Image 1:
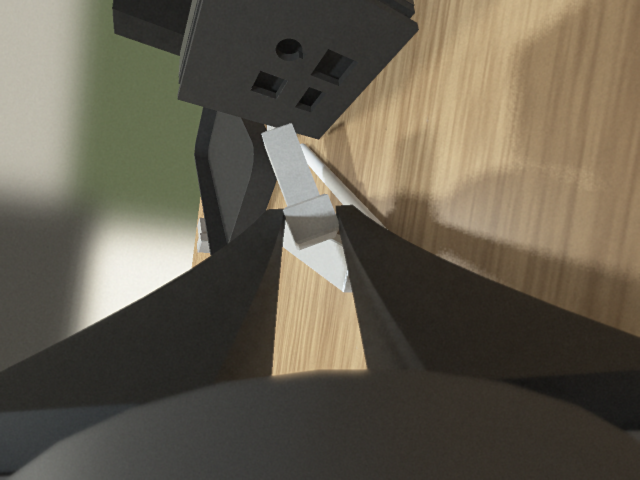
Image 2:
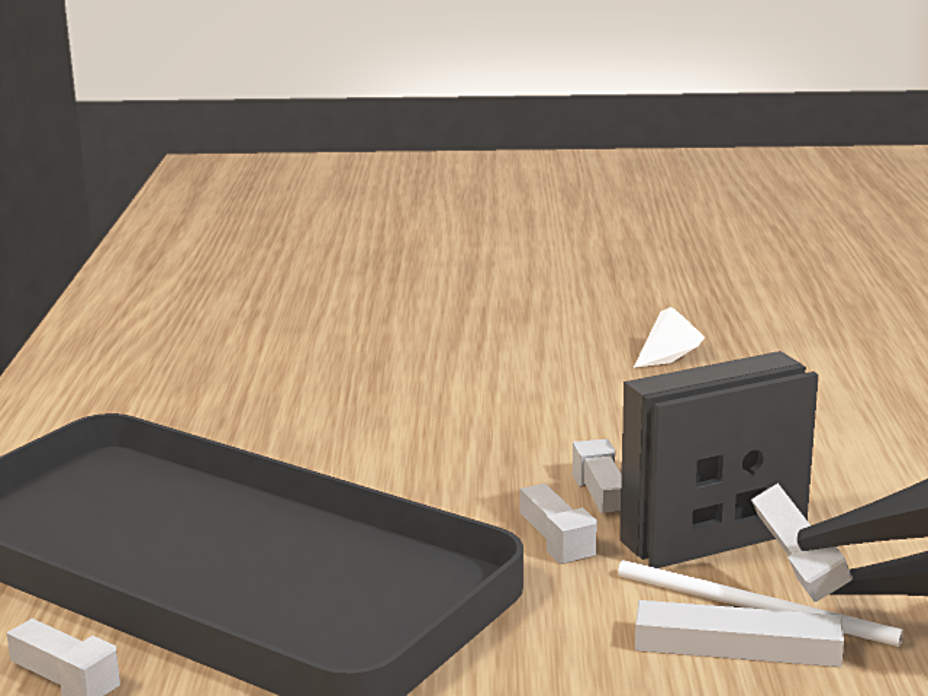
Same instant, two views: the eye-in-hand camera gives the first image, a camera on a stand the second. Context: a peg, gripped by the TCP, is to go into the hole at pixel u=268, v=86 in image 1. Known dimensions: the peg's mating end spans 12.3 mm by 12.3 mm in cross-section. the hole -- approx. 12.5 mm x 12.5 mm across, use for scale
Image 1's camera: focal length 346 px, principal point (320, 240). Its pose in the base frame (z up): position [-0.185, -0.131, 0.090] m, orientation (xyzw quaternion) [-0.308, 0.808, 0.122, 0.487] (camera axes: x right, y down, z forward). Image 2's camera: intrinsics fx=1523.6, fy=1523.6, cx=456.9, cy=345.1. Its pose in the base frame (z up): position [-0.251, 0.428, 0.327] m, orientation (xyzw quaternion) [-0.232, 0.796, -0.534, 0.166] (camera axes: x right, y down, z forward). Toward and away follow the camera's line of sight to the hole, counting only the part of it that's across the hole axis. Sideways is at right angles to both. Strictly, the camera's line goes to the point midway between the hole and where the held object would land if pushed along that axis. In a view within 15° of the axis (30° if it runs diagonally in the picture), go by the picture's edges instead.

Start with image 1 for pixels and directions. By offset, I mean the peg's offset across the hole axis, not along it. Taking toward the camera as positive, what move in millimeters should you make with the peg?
-6.9 mm
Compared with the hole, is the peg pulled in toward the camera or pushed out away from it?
Pulled in
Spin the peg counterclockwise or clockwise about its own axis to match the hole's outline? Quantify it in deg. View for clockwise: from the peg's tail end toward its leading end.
clockwise, 30 degrees
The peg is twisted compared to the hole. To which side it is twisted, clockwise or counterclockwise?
Counterclockwise
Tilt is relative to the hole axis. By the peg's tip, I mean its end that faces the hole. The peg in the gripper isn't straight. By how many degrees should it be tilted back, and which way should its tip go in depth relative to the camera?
8°, tip away from the camera
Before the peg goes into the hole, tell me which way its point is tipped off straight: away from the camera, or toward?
Toward
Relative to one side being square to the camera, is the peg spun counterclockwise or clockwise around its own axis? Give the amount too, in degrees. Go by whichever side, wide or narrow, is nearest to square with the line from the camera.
clockwise, 5 degrees
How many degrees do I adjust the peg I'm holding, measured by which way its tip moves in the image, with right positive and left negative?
18°
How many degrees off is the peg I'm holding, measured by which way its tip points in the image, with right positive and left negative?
-18°
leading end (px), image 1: (277, 134)
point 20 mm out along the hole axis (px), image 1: (269, 123)
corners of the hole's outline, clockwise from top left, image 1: (260, 71), (287, 81), (276, 99), (250, 90)
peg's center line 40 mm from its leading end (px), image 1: (312, 227)
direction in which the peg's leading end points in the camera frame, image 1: [-0.35, -0.92, 0.15]
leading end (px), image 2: (767, 498)
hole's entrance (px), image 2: (709, 471)
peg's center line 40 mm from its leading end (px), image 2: (822, 571)
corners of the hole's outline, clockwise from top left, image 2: (697, 460), (723, 454), (721, 481), (696, 487)
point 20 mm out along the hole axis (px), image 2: (736, 491)
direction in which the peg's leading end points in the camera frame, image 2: [-0.39, -0.62, 0.68]
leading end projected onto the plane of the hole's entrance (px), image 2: (725, 467)
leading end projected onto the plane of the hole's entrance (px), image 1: (275, 74)
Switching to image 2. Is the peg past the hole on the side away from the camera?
Yes
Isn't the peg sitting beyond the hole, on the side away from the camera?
Yes
